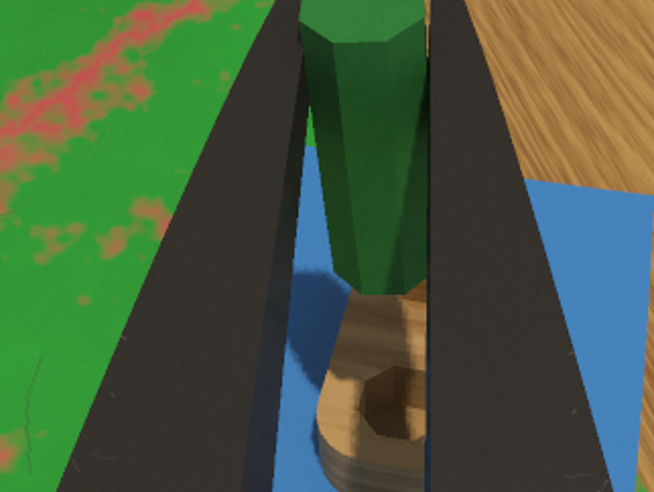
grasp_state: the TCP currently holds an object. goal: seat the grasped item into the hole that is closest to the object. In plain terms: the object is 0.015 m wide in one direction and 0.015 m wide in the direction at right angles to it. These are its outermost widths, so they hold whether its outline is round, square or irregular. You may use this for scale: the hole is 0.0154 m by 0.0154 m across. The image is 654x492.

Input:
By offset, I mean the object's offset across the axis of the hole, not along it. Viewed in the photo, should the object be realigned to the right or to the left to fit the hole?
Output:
Right
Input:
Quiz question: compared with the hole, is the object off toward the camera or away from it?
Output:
Toward it
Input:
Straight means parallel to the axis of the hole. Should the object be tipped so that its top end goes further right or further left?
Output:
right
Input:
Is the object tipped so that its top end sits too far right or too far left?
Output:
left
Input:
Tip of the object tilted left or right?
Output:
Right
